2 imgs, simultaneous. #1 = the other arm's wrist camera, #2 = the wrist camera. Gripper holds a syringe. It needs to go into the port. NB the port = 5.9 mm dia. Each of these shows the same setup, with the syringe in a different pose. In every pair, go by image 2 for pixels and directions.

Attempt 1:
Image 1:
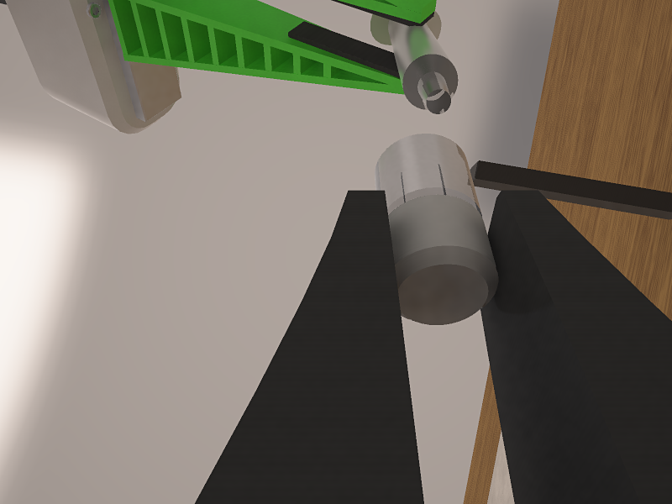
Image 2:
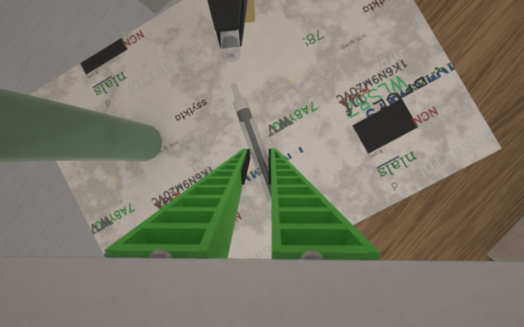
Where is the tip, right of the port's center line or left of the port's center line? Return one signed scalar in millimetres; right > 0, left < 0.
0

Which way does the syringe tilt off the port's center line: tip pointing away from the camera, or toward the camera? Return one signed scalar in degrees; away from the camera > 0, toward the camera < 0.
0

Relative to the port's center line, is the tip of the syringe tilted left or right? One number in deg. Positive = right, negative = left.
-15
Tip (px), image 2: [233, 84]
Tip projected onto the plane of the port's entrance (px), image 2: [231, 60]
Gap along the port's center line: 20 mm

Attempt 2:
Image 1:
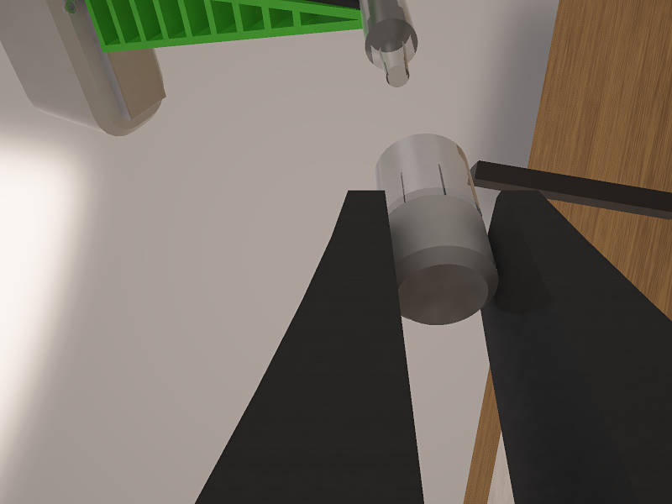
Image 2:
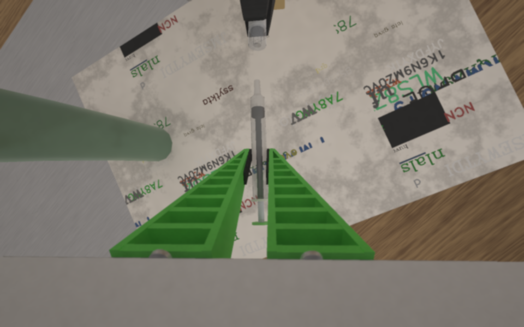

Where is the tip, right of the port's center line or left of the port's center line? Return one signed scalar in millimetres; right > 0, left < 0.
0

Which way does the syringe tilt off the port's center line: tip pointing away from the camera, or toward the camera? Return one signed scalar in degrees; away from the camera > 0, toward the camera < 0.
1

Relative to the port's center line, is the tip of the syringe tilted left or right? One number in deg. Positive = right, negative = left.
-2
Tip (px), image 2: [257, 80]
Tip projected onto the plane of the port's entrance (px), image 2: [257, 44]
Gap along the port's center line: 30 mm

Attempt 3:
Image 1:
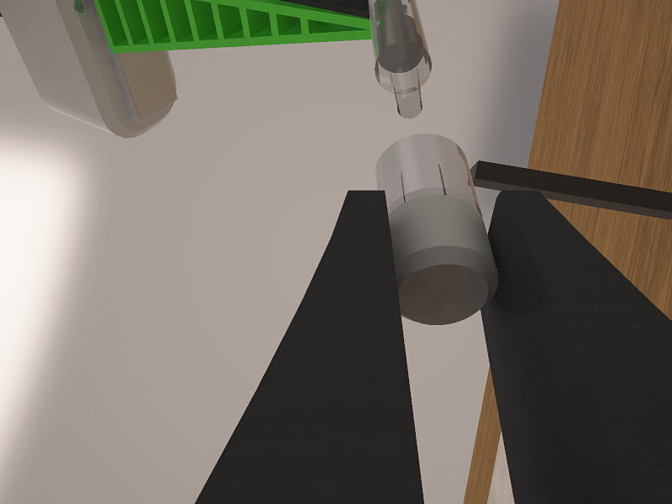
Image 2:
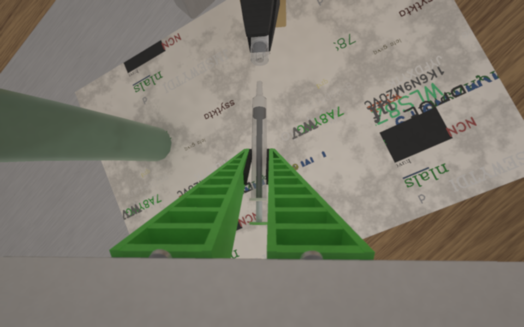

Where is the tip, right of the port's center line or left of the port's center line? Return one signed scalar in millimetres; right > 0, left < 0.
0

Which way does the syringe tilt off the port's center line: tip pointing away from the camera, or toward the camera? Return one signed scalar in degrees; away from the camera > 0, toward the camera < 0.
0

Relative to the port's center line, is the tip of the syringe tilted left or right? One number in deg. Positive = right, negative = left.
0
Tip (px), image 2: [259, 82]
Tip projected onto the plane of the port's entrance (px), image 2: [259, 60]
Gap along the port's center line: 19 mm

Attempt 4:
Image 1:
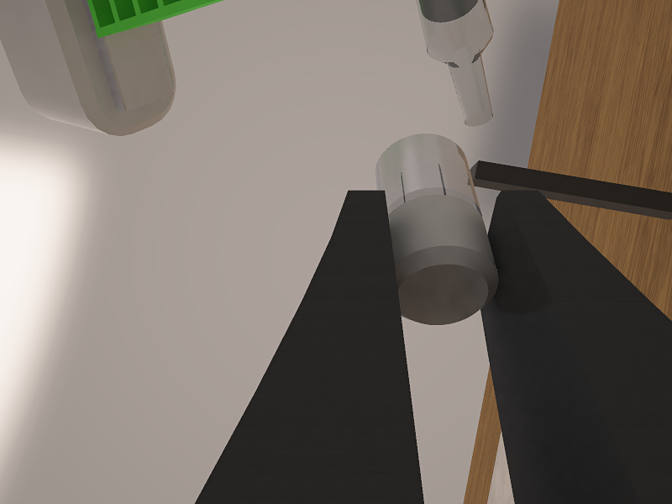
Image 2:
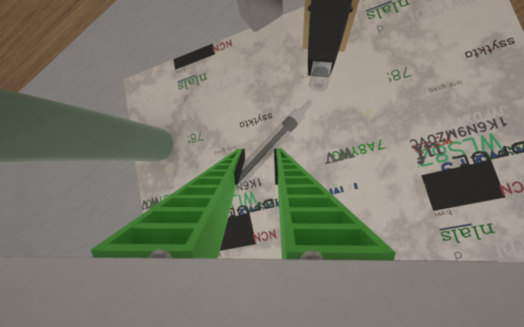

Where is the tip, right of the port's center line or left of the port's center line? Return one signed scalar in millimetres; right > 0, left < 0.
-4

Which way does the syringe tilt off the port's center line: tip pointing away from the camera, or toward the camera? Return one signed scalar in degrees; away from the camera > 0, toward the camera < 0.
9

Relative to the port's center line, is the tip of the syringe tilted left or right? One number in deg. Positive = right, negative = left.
28
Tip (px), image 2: [310, 102]
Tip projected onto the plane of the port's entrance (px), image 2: [311, 92]
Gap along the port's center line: 8 mm

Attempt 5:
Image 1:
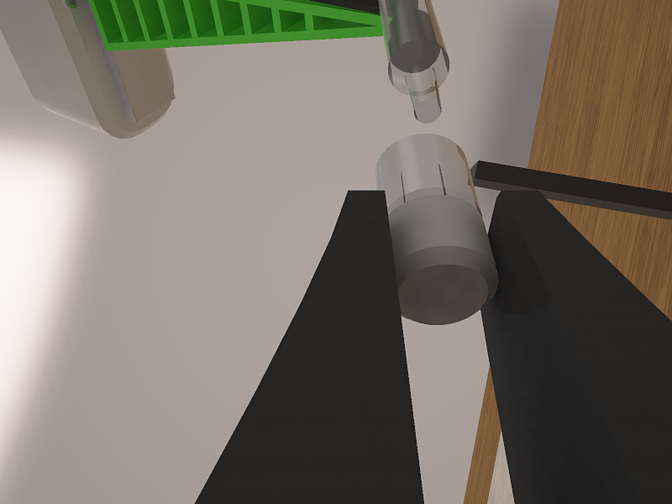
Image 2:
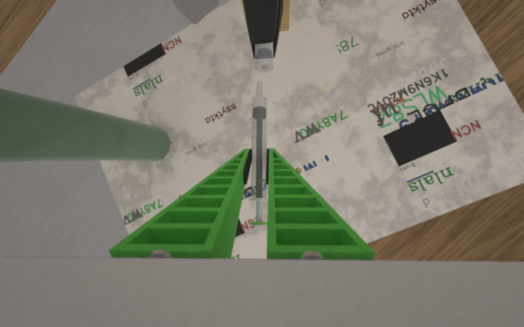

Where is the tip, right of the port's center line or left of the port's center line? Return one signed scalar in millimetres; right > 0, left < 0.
-4

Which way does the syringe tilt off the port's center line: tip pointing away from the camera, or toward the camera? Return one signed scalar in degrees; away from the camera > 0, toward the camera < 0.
0

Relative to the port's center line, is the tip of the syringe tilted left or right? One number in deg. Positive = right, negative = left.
0
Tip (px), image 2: [259, 82]
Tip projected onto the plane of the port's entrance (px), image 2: [259, 69]
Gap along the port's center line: 11 mm

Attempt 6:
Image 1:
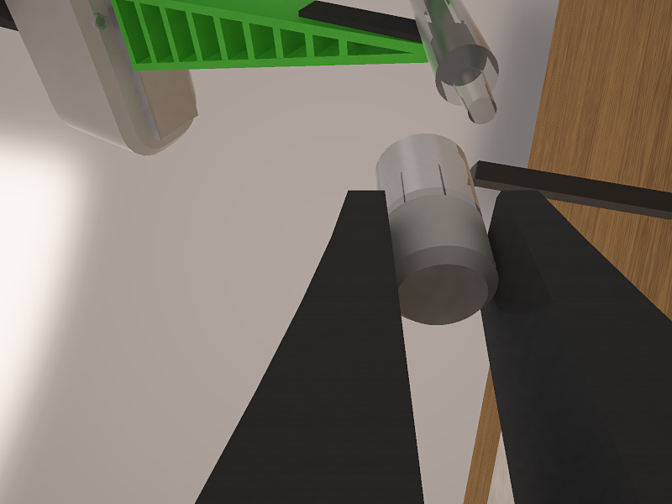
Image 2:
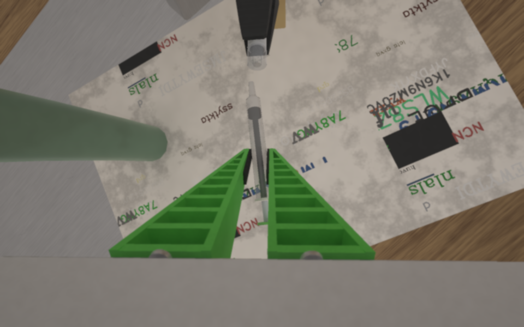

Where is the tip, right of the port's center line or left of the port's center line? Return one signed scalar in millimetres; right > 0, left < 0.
-4

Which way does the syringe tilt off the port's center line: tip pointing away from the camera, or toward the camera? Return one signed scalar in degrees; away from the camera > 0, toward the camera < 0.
0

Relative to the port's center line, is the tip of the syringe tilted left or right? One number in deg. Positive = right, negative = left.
-7
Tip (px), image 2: [251, 82]
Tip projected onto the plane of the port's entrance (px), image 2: [251, 73]
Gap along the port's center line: 8 mm
